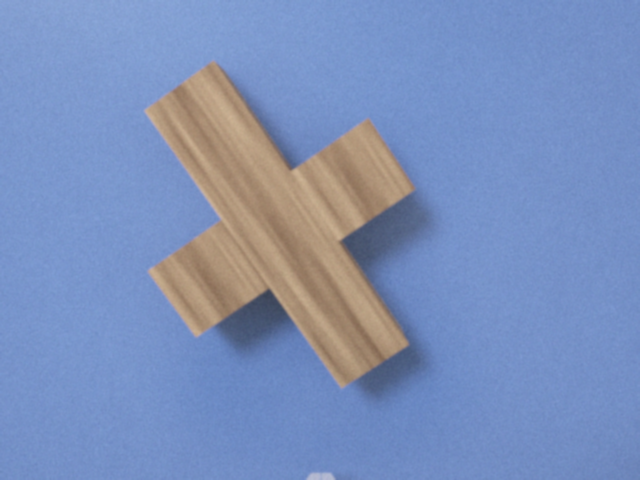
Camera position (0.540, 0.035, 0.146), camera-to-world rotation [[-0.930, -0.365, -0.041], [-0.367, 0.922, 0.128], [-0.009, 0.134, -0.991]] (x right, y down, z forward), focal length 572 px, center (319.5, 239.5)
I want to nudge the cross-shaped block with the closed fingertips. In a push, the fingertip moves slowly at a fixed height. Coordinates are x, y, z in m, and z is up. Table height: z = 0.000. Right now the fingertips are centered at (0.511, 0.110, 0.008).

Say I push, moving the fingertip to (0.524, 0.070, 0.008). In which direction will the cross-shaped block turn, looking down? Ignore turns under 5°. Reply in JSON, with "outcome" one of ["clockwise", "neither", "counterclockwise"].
{"outcome": "counterclockwise"}
